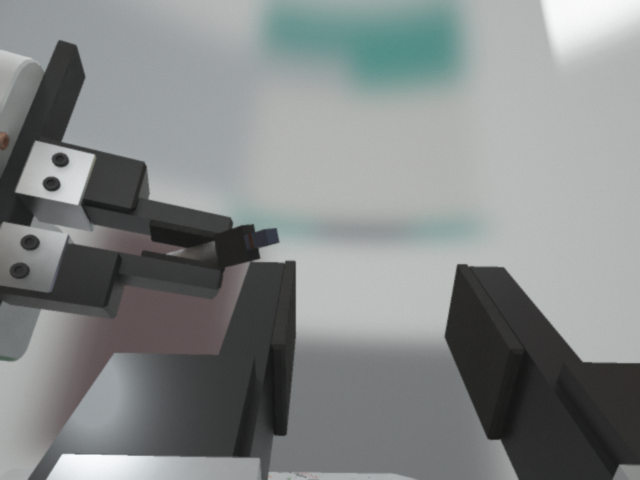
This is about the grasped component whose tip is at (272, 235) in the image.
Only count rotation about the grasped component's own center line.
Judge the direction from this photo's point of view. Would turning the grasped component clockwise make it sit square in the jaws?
yes
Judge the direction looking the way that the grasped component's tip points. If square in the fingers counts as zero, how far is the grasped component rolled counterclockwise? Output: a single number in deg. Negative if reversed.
-24
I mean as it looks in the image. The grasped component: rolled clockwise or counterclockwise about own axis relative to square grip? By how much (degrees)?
24 degrees counterclockwise
